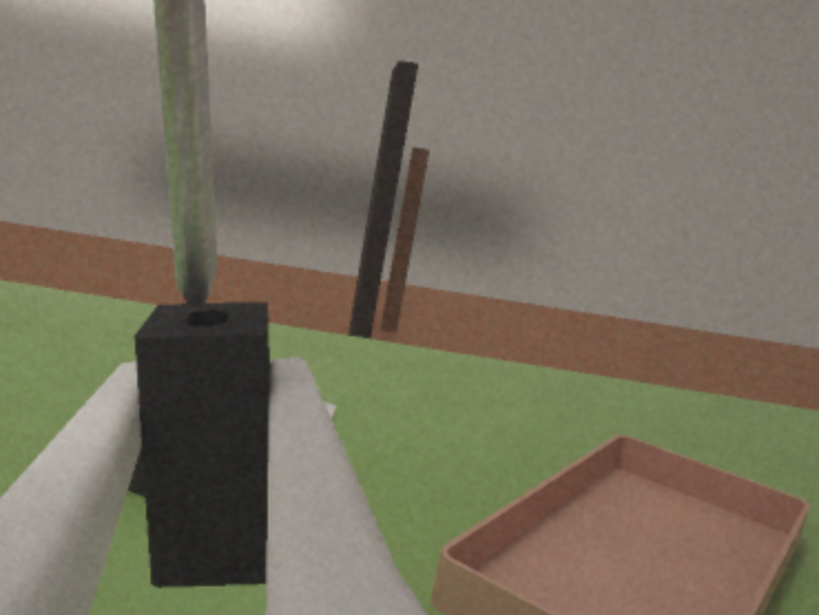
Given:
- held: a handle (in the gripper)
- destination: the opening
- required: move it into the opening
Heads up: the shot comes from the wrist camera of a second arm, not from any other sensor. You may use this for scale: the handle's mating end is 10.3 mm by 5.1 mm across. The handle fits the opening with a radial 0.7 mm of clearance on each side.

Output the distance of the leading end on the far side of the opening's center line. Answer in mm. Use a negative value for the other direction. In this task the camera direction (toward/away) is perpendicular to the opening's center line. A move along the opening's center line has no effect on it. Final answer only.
2.3

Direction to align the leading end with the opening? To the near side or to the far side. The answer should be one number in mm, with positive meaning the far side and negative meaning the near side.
-2.3

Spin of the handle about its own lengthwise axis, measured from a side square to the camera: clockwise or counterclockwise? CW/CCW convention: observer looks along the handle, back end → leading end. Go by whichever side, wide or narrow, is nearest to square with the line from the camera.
clockwise

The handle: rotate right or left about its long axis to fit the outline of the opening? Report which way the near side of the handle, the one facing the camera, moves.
right

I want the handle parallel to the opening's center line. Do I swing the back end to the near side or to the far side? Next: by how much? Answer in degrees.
20° to the far side

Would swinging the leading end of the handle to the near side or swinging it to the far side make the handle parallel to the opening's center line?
near side
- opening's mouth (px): [207, 317]
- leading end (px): [198, 296]
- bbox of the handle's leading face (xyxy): [186, 286, 210, 306]
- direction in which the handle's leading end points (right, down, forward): [-0.01, 0.85, 0.53]
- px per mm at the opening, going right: 6.5
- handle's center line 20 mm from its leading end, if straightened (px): [192, 167]
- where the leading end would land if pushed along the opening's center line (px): [199, 315]
